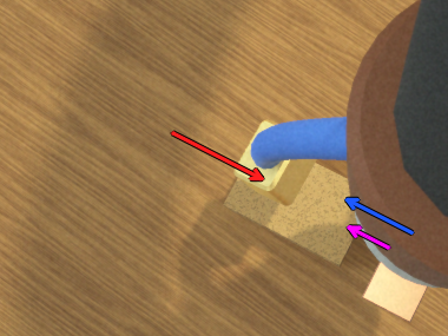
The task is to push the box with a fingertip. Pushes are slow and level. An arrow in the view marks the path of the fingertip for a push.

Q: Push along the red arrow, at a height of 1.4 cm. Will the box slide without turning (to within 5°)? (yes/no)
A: yes
